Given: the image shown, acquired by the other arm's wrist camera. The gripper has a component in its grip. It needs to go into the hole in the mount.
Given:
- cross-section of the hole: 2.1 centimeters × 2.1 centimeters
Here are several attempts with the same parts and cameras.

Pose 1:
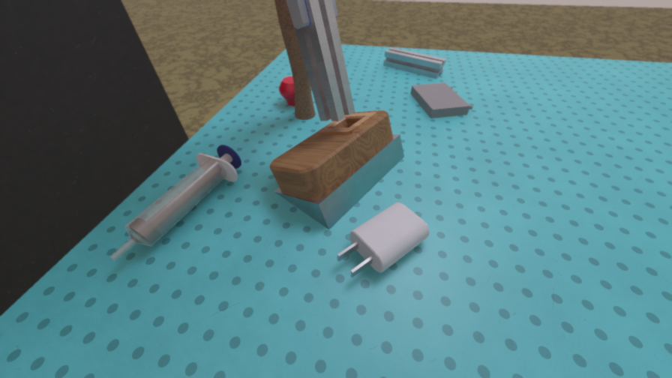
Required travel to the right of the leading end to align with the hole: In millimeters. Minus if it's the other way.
5.6
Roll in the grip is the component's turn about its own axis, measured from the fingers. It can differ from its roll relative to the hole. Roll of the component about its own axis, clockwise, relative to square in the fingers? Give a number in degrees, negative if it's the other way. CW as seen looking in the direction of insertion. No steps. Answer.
0
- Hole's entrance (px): [346, 121]
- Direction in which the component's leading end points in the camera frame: [0.25, 0.84, 0.49]

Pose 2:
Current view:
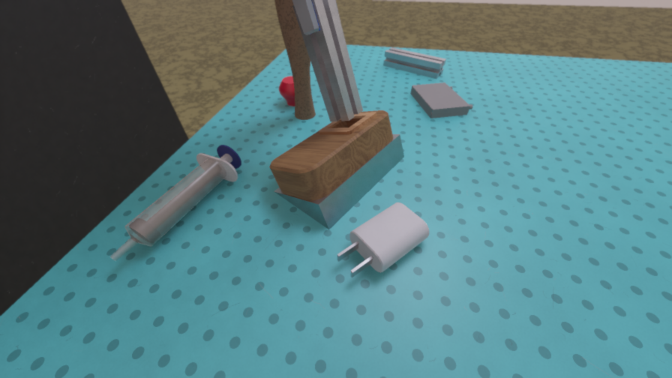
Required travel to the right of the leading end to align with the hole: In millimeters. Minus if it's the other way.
-1.3
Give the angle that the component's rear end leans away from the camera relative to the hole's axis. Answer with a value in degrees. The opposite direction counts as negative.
0
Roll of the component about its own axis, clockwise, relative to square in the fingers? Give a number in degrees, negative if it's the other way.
8
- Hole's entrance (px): [346, 121]
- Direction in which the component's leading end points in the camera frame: [0.30, 0.82, 0.48]

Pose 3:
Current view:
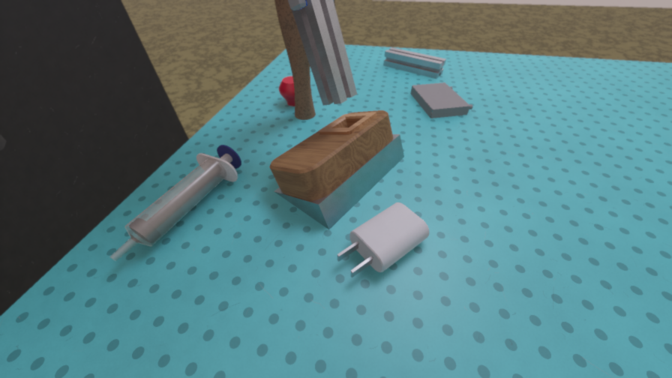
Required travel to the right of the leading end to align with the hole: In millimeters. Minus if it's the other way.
0.2
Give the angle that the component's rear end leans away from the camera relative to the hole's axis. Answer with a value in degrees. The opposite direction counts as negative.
0
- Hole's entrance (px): [346, 121]
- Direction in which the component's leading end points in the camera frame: [0.30, 0.82, 0.48]

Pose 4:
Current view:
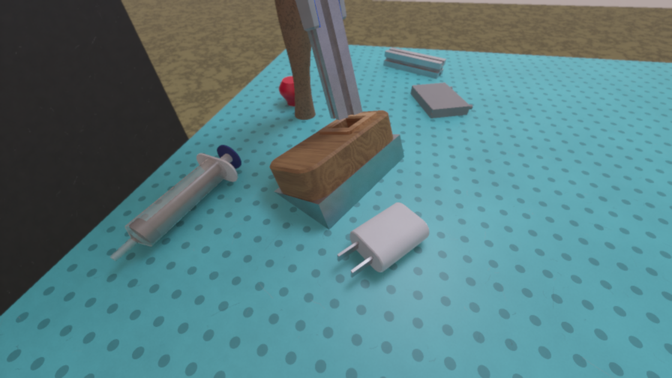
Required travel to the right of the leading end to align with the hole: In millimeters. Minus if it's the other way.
-1.1
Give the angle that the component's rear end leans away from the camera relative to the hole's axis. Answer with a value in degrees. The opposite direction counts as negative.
5
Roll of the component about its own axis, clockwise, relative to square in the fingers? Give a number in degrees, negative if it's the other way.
32
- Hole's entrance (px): [346, 121]
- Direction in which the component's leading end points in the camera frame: [0.26, 0.88, 0.40]

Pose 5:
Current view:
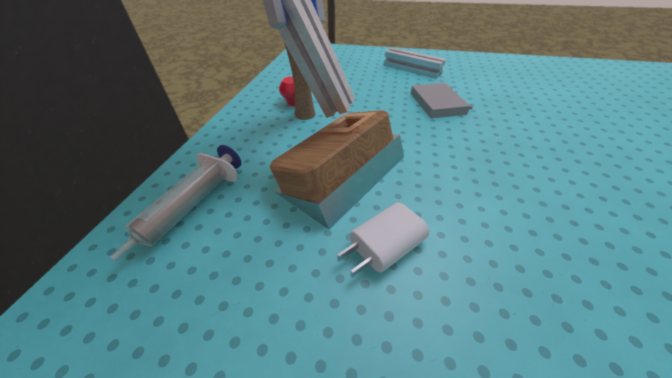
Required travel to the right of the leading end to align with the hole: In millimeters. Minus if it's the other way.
1.5
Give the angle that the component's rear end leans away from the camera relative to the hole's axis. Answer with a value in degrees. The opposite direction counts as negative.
-9
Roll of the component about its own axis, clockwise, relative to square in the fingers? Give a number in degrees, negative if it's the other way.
-17
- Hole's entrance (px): [346, 121]
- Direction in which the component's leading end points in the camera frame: [0.45, 0.67, 0.59]

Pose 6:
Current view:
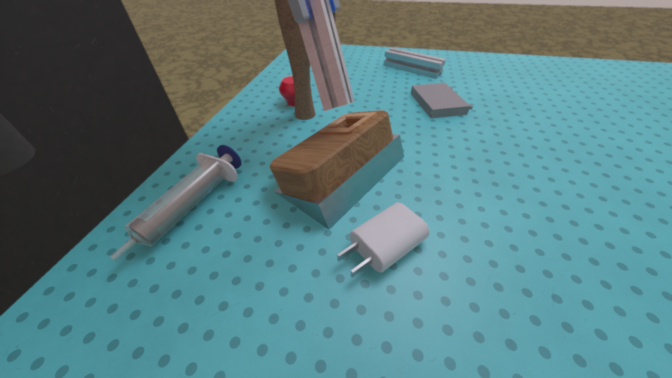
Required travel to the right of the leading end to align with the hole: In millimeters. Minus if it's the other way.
1.8
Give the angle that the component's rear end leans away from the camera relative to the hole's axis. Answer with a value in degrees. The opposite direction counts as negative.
12
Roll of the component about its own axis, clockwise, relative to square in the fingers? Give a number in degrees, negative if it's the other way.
-27
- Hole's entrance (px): [346, 121]
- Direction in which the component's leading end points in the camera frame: [0.28, 0.91, 0.30]

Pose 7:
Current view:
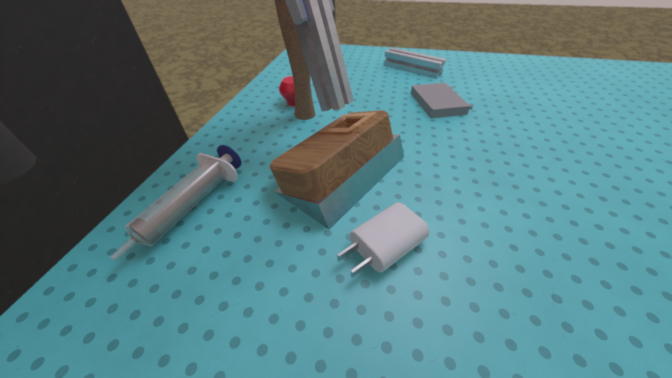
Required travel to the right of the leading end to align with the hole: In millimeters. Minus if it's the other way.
3.4
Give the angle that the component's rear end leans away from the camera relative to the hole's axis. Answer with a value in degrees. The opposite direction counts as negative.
0
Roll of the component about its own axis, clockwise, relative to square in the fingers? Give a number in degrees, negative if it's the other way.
-4
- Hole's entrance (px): [346, 121]
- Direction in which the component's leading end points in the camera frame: [0.29, 0.83, 0.48]

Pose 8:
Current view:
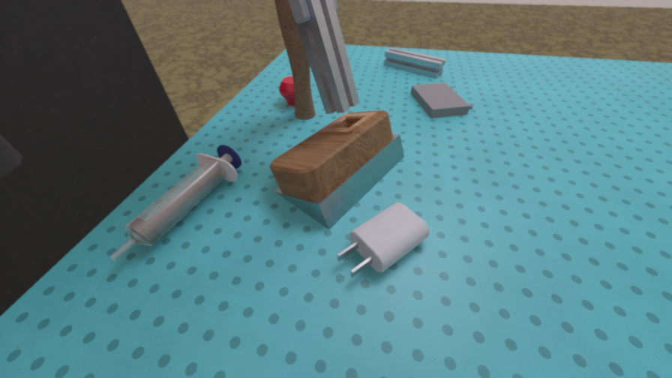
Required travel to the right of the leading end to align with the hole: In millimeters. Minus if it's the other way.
0.0
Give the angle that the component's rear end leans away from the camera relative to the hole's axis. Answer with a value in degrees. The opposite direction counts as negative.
0
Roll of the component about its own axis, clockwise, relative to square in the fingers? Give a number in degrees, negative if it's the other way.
0
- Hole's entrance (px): [346, 121]
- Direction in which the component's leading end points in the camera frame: [0.30, 0.82, 0.48]
